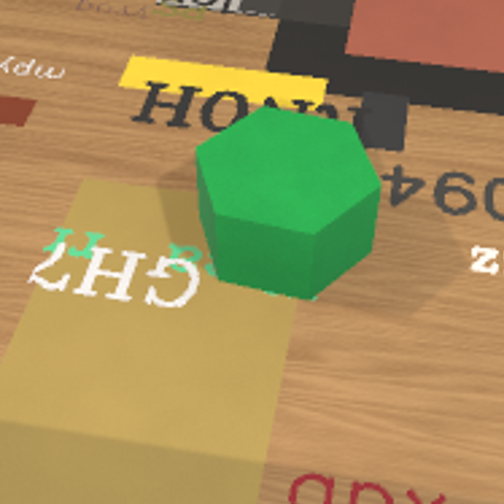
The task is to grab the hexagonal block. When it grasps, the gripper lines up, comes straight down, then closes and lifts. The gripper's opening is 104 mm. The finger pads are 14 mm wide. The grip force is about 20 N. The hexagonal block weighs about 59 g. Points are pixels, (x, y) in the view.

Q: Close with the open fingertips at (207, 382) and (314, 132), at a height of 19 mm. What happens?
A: It's held firmly, and lifts cleanly.
